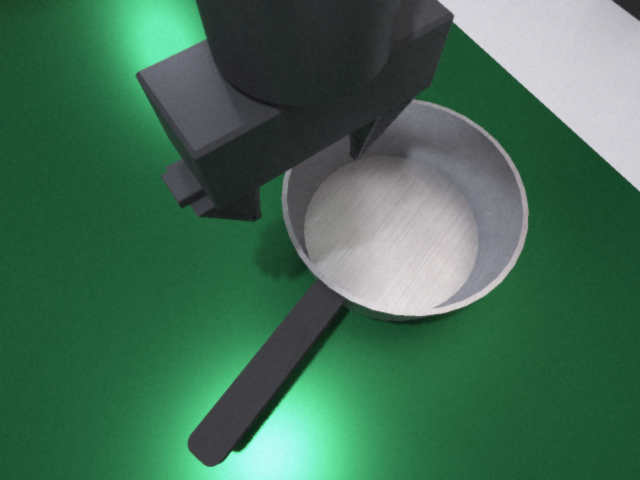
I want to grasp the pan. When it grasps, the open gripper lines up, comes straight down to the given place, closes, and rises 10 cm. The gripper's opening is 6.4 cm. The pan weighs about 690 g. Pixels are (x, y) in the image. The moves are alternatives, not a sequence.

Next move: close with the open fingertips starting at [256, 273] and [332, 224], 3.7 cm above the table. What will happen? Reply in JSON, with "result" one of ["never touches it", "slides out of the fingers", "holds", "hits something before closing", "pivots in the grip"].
{"result": "pivots in the grip"}

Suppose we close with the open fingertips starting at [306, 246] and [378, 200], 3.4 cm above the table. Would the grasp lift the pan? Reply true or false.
false
